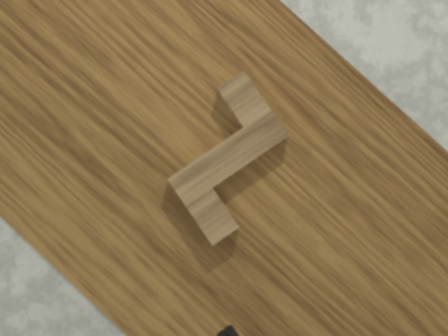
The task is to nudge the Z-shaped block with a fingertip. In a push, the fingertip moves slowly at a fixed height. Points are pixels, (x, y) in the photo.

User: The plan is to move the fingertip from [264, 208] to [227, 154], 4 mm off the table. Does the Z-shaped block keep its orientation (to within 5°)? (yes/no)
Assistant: yes
